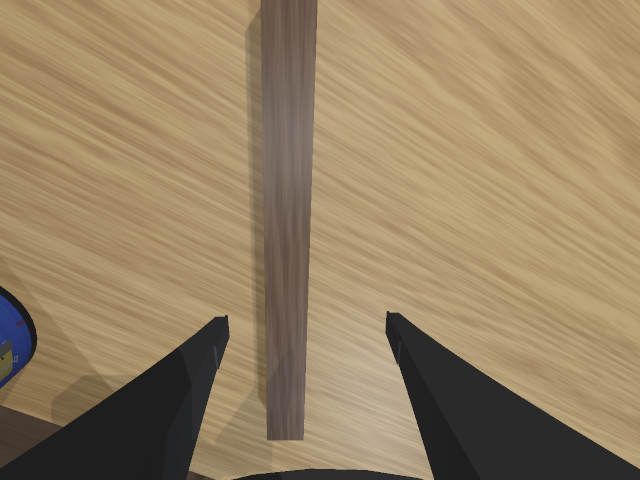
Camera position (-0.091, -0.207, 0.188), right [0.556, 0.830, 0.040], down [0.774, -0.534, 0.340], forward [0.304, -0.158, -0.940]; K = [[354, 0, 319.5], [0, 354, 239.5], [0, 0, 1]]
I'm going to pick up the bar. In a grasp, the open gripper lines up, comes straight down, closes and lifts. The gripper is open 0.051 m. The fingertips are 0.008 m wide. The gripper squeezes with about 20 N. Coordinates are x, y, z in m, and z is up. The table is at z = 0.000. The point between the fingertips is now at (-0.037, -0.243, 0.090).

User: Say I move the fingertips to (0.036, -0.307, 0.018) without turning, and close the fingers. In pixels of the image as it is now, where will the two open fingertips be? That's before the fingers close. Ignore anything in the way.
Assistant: (246, 397) and (330, 394)

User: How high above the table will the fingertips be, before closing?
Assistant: 0.018 m

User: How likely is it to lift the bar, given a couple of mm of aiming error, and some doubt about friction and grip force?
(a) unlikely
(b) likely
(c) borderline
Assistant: c

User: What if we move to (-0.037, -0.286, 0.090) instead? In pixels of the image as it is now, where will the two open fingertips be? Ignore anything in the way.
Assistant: (131, 386) and (281, 382)

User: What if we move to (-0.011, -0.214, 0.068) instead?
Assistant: (341, 304) and (470, 302)
